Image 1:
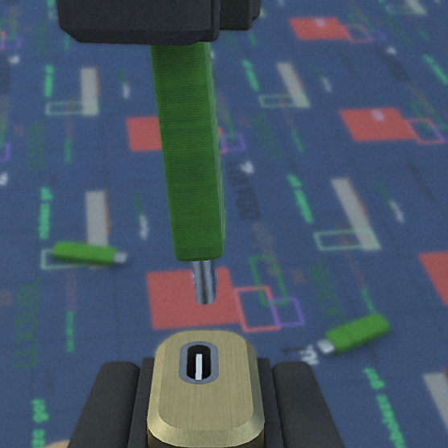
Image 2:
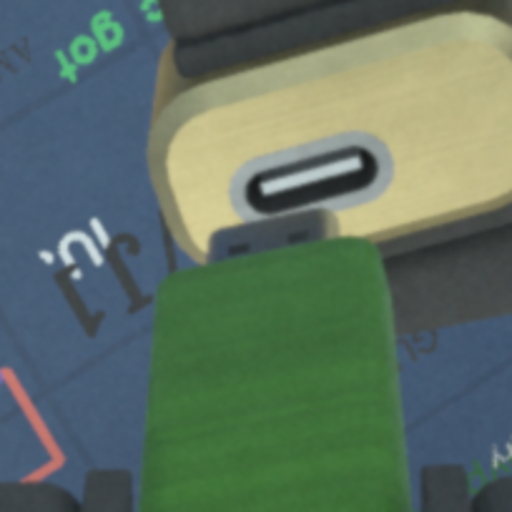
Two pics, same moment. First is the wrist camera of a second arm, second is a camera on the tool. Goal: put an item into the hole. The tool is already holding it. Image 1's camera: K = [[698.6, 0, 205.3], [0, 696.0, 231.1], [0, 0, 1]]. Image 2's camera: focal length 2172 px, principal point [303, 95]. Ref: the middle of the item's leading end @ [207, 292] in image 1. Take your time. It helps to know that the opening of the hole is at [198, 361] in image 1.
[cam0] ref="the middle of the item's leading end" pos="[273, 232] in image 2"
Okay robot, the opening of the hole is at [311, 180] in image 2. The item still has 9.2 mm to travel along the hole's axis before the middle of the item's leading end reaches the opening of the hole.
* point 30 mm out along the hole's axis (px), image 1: [197, 143]
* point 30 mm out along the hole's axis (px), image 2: [323, 404]
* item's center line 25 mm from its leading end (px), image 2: [275, 478]
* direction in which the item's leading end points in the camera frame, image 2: [-0.02, -0.45, 0.90]
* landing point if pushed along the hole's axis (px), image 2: [272, 174]
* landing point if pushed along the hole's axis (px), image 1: [207, 352]
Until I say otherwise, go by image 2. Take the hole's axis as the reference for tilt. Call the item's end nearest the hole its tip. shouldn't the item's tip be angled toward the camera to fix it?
no
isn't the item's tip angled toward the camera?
yes
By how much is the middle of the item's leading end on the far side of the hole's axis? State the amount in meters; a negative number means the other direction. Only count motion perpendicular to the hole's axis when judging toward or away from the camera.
-0.0005
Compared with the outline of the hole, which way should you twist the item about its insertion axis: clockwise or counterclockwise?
Twist it counterclockwise.
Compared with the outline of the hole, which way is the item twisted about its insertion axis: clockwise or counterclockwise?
It's twisted clockwise.
